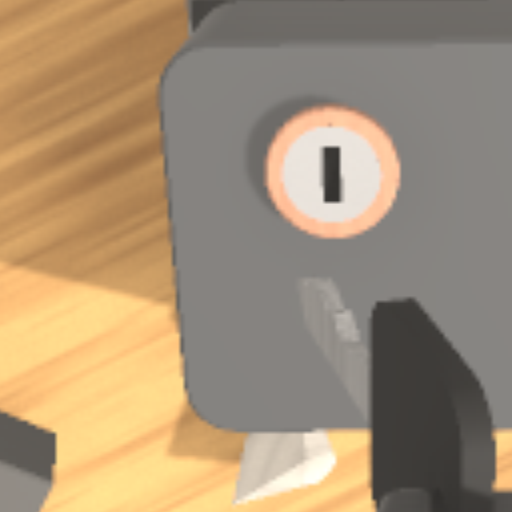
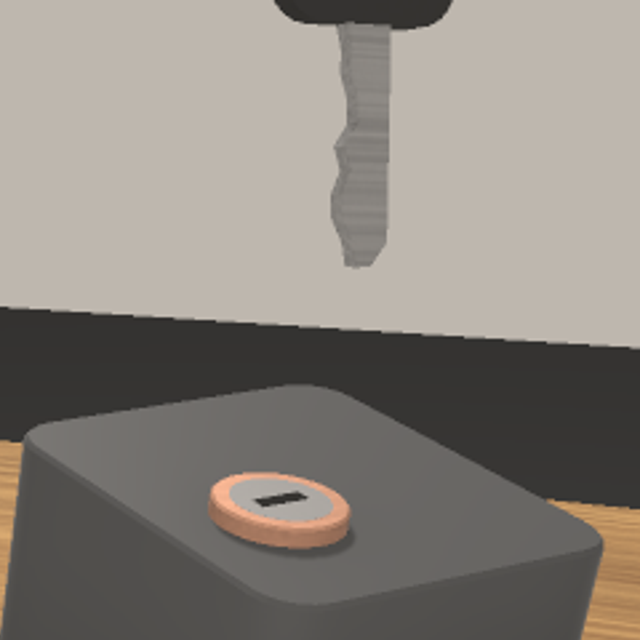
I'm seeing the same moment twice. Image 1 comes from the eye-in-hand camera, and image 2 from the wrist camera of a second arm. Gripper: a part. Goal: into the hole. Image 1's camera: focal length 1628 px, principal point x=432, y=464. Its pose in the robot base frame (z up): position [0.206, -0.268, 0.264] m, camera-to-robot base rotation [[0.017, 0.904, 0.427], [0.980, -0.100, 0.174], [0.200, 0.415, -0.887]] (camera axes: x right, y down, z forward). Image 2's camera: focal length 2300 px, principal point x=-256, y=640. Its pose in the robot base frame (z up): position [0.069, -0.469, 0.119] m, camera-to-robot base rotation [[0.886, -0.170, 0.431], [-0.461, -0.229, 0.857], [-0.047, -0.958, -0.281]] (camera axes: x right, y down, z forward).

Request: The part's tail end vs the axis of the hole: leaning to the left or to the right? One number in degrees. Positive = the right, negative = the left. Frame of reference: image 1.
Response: 21
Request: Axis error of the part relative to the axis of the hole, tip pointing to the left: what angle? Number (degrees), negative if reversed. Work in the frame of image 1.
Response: 21
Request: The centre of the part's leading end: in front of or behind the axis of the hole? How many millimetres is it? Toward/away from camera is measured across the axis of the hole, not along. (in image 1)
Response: Behind, 5.1 mm
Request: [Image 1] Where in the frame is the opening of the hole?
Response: x=331, y=174
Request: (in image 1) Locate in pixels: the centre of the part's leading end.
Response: x=307, y=286
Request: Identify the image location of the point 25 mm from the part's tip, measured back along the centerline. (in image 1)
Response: x=370, y=380
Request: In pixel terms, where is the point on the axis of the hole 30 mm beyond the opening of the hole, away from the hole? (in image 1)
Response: x=312, y=241
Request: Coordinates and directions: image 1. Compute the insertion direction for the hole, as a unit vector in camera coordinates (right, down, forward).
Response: [0.02, -0.43, 0.90]
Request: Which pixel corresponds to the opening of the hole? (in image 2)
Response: x=280, y=499
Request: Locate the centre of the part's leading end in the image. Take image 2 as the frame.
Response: x=357, y=266
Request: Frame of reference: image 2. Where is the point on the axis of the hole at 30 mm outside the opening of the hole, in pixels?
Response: x=320, y=279
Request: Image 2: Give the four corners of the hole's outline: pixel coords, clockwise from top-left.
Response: x=250, y=500, x=297, y=491, x=310, y=499, x=263, y=507
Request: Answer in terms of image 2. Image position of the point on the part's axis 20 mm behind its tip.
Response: x=360, y=103
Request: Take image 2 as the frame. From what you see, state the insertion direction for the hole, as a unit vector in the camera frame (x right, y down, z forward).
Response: [-0.06, 0.88, 0.46]
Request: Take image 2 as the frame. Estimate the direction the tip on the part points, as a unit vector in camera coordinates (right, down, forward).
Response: [0.01, 0.99, 0.11]
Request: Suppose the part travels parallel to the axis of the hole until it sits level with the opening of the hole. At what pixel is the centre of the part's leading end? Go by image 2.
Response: x=314, y=496
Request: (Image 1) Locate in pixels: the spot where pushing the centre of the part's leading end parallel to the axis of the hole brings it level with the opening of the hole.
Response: x=328, y=211
